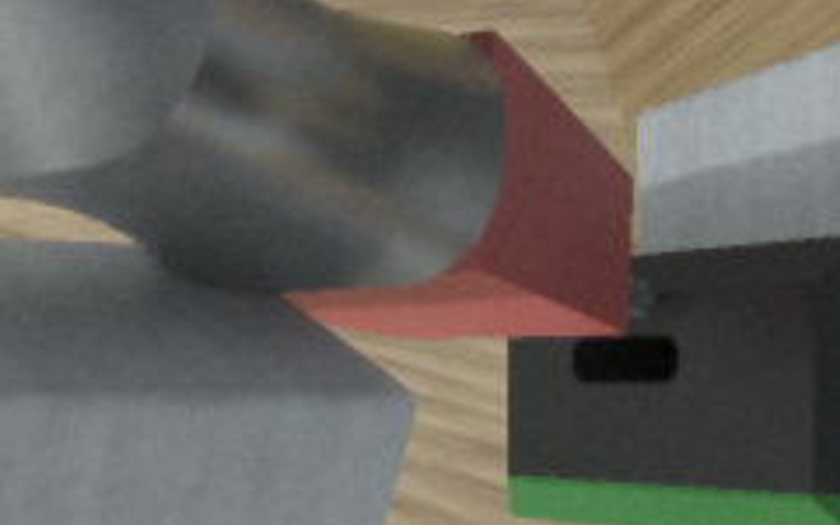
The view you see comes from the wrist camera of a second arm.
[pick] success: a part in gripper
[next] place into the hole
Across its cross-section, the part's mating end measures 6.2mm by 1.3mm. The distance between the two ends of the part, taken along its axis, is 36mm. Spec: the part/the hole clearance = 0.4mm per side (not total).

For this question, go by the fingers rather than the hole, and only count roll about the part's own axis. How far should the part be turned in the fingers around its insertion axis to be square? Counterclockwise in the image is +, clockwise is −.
-24°
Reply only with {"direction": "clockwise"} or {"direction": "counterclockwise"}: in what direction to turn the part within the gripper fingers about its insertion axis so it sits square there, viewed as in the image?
{"direction": "clockwise"}
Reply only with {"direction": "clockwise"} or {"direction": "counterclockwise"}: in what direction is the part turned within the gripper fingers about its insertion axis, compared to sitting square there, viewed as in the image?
{"direction": "counterclockwise"}
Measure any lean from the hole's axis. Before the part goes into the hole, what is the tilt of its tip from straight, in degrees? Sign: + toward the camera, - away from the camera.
-18°
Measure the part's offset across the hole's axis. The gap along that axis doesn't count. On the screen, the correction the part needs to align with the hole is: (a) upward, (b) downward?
(b) downward
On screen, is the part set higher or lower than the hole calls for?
higher
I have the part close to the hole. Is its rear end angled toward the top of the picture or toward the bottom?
Top
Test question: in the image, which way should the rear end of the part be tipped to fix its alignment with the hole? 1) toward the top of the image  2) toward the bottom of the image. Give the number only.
2
